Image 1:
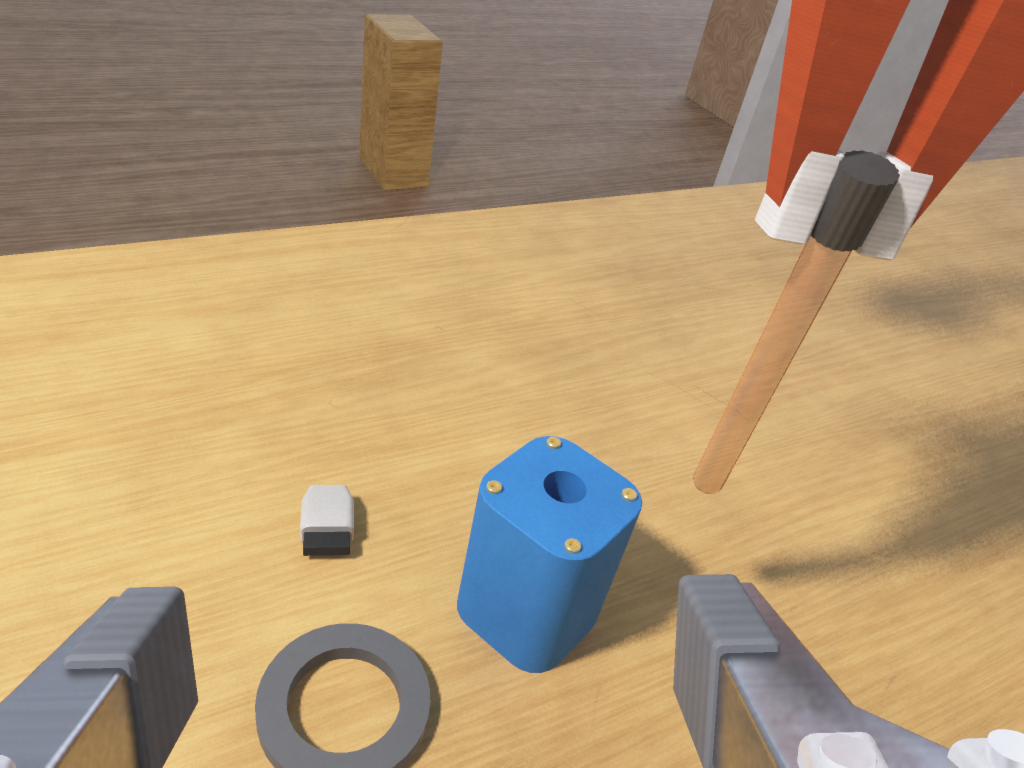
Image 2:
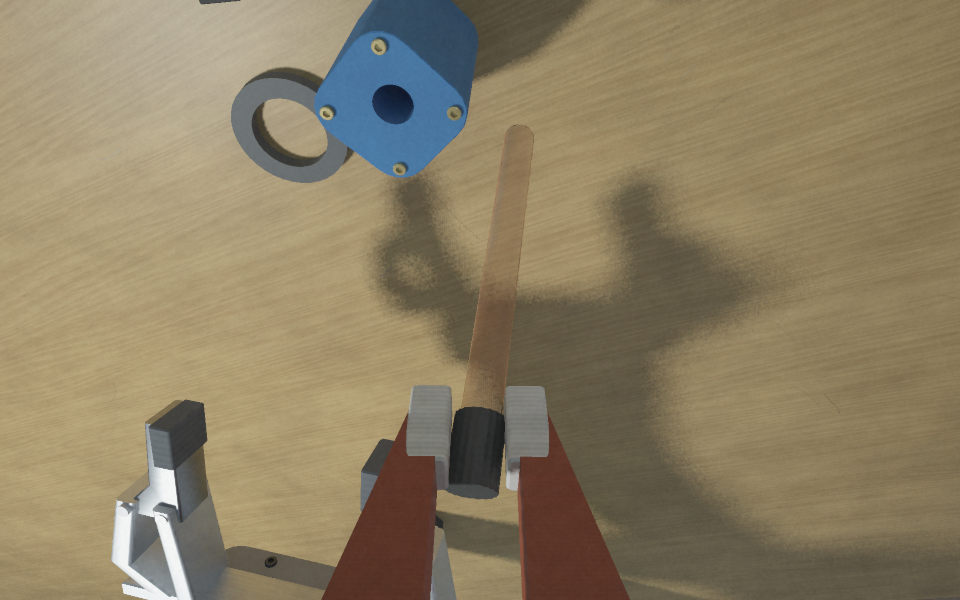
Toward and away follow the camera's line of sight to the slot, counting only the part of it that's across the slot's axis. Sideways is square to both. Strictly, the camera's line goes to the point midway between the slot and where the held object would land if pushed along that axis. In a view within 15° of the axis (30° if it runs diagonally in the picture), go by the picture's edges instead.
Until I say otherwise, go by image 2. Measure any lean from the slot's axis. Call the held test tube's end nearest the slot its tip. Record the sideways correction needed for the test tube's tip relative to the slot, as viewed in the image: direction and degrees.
Left, 2°
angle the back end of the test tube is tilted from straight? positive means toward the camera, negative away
-11°
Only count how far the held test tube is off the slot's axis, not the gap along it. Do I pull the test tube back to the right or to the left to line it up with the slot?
left
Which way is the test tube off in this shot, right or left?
It's off to the right.
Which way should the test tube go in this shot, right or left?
It should go left.
